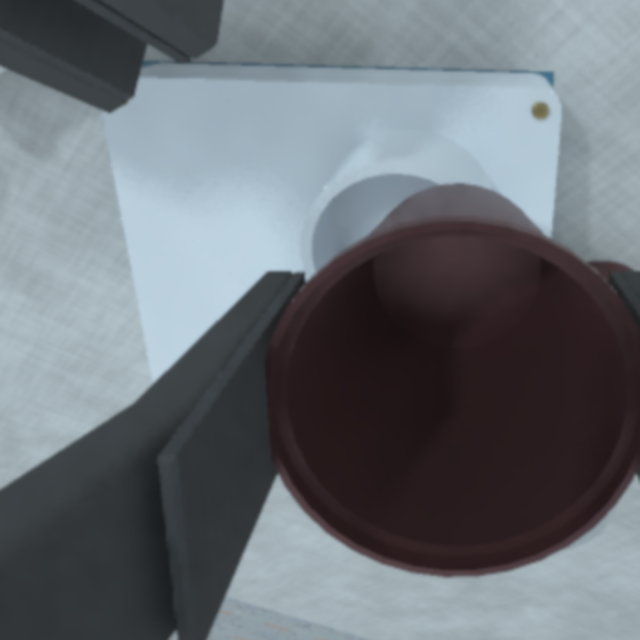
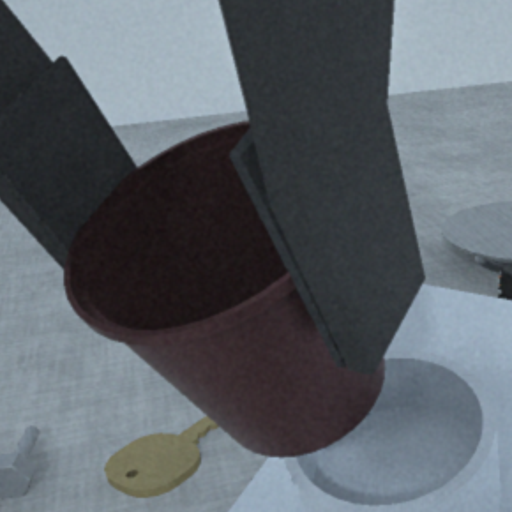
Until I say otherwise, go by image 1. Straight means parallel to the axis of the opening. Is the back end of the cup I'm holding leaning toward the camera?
Yes.
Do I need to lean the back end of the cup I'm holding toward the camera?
No.
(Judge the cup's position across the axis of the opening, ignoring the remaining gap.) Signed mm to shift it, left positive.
12 mm
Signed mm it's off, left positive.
-12 mm
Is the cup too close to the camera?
Yes.
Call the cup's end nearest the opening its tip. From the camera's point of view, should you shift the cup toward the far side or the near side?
The far side
